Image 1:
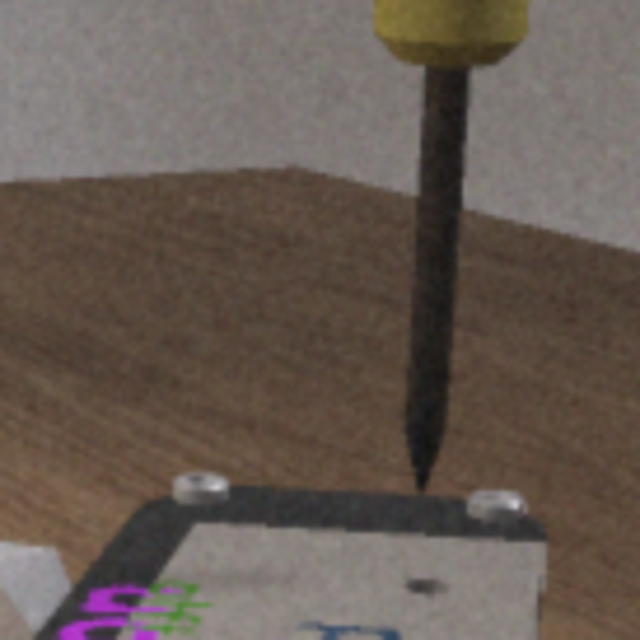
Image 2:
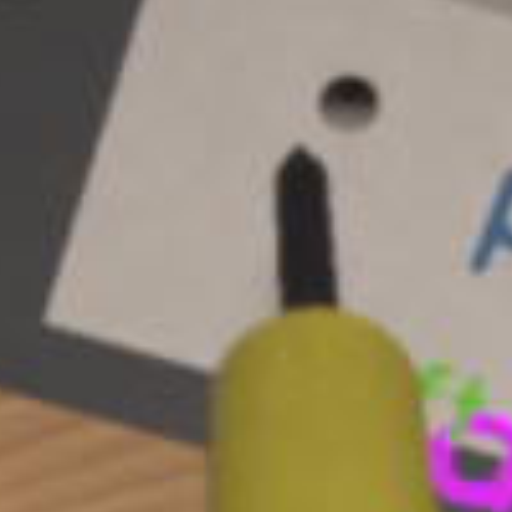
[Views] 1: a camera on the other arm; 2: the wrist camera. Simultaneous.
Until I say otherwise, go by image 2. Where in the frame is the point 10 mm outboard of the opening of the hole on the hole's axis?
[348, 157]
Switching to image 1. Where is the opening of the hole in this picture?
[427, 587]
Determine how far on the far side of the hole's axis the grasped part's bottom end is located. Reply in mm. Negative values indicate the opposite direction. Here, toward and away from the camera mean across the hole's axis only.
+3
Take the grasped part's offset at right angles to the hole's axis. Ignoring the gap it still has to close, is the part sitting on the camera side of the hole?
No
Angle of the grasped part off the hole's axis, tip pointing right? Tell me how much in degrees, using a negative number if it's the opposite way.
-1
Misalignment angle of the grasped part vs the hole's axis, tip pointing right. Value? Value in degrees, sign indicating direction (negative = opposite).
-1
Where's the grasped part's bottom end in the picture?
[421, 492]
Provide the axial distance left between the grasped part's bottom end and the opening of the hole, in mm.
8
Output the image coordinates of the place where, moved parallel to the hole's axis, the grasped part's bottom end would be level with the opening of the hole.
[417, 575]
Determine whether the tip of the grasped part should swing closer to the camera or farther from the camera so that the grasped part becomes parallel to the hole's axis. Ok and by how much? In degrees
3° closer
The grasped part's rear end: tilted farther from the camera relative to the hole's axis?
no
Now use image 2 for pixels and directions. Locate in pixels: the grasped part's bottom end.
[298, 147]
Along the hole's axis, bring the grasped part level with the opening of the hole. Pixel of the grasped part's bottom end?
[301, 106]
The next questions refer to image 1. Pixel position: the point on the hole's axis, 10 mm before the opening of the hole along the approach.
[433, 477]
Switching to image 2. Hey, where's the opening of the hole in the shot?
[349, 103]
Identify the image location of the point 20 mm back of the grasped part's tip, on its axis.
[306, 268]
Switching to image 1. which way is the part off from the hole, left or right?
left
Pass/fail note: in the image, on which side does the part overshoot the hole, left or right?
Left
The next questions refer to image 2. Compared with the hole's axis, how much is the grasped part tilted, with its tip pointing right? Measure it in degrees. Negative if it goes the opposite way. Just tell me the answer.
-3
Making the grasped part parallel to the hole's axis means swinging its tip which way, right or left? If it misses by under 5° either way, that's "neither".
neither
